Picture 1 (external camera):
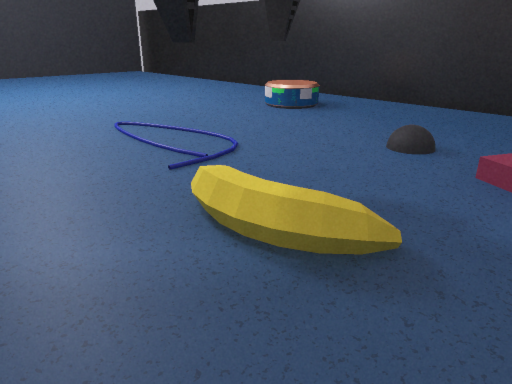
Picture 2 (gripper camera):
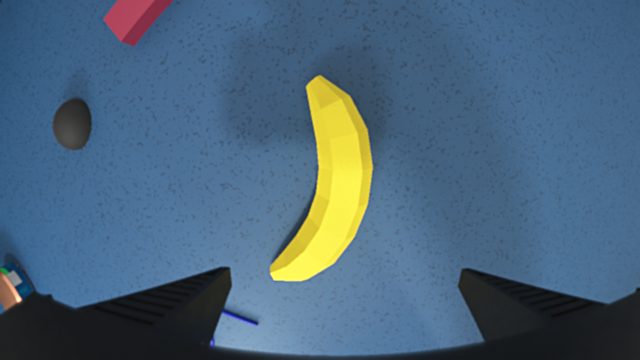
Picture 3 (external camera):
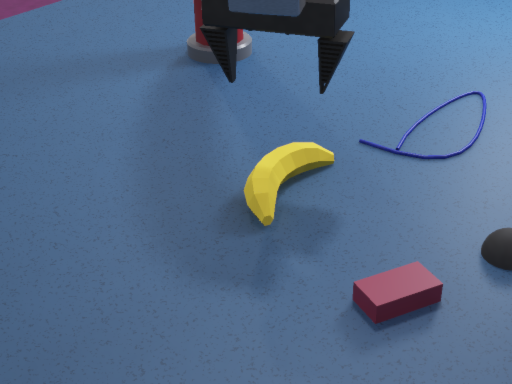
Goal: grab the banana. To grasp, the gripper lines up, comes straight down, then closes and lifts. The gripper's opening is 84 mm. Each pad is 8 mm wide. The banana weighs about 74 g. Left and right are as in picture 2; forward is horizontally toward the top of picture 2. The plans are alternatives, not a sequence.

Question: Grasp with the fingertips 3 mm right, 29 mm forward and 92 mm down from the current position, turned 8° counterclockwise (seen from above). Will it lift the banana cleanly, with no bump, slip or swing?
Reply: Yes

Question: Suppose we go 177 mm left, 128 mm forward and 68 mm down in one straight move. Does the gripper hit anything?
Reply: No.

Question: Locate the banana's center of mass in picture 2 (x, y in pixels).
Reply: (329, 195)
